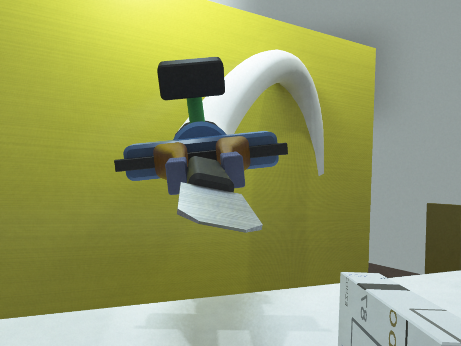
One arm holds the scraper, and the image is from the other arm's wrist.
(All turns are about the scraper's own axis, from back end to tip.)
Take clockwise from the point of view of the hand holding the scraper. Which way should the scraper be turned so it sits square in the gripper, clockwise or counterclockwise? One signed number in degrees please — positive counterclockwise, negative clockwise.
-17
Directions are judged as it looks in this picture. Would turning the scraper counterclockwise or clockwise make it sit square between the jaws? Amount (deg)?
Counterclockwise, 17 degrees
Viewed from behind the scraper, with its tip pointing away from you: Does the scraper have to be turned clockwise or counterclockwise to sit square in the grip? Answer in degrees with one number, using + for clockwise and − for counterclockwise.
+17
